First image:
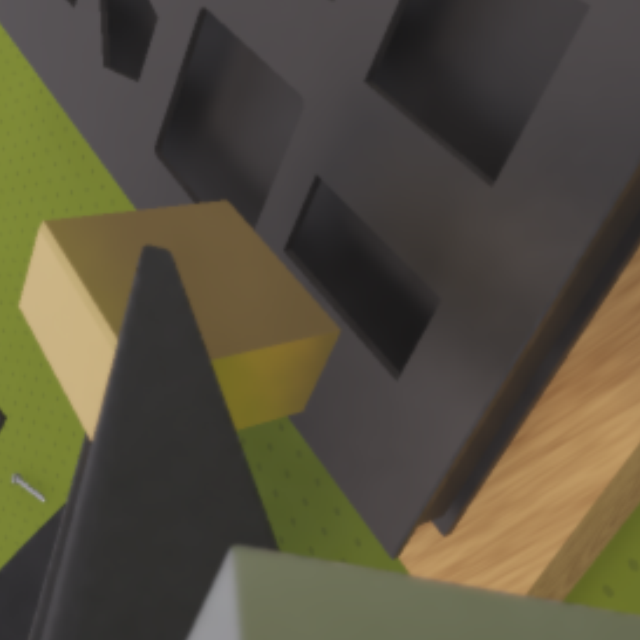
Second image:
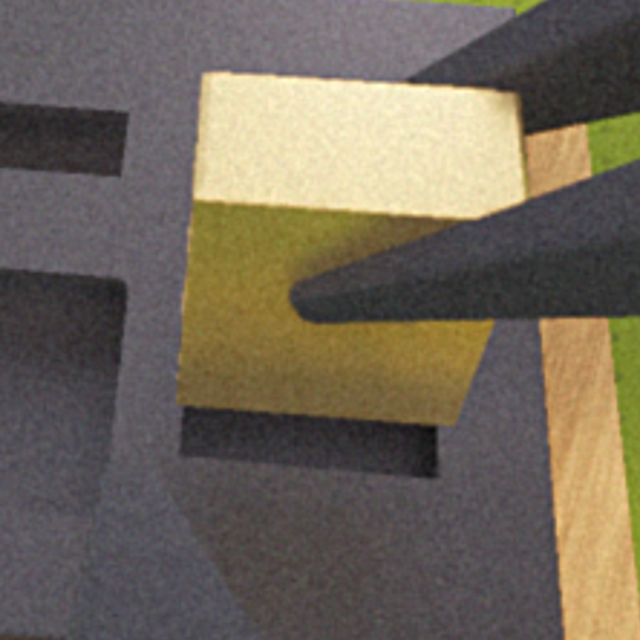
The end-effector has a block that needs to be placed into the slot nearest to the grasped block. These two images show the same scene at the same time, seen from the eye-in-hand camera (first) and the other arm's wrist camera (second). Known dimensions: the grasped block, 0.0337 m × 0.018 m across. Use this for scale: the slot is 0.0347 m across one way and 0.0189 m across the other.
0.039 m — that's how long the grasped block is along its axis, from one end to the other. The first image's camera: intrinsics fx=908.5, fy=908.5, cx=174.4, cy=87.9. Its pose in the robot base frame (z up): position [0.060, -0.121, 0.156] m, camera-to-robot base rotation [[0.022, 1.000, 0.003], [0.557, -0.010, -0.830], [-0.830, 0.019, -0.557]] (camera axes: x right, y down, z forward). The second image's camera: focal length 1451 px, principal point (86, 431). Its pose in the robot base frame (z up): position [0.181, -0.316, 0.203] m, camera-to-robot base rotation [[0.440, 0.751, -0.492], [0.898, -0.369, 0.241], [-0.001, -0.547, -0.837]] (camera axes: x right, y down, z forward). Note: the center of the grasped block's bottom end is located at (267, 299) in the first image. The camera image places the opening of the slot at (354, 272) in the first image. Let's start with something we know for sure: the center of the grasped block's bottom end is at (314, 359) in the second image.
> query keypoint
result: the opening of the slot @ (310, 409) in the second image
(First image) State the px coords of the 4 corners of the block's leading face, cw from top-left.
(232, 206), (339, 329), (305, 401), (207, 274)
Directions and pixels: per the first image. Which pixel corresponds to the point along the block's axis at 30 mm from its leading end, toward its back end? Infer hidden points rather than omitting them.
(118, 328)
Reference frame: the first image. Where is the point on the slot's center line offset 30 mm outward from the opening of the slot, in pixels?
(221, 297)
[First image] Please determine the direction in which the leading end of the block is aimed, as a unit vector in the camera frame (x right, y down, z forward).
[0.83, -0.02, 0.56]
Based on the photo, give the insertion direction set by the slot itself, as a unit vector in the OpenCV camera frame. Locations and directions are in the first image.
[0.83, -0.02, 0.56]
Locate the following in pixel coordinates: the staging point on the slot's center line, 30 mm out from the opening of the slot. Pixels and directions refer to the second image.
(342, 268)
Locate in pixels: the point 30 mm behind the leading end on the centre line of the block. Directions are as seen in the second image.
(350, 195)
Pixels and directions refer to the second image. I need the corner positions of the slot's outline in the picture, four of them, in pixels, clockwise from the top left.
(188, 342), (436, 364), (439, 479), (178, 456)
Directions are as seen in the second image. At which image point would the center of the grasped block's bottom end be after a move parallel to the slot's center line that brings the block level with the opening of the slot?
(297, 435)
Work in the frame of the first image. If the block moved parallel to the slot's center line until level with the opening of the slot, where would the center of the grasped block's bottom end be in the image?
(340, 285)
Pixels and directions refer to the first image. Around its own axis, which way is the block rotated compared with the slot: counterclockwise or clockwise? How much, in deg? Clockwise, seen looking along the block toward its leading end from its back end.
Counterclockwise, 1 deg
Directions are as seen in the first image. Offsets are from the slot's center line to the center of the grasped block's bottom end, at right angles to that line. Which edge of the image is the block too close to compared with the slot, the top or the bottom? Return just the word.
bottom
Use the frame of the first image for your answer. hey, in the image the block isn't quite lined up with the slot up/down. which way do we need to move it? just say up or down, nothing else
up
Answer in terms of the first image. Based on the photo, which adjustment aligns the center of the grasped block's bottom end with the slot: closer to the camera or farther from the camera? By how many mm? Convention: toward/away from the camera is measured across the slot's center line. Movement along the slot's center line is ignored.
Closer, 4.5 mm
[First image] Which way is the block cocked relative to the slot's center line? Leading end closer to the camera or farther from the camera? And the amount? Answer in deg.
0 deg
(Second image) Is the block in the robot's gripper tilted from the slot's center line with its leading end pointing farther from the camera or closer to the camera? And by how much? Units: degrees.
0 deg
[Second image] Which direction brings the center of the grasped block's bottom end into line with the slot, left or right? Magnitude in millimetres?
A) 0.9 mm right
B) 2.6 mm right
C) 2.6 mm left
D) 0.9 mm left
A
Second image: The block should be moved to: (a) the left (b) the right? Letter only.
b
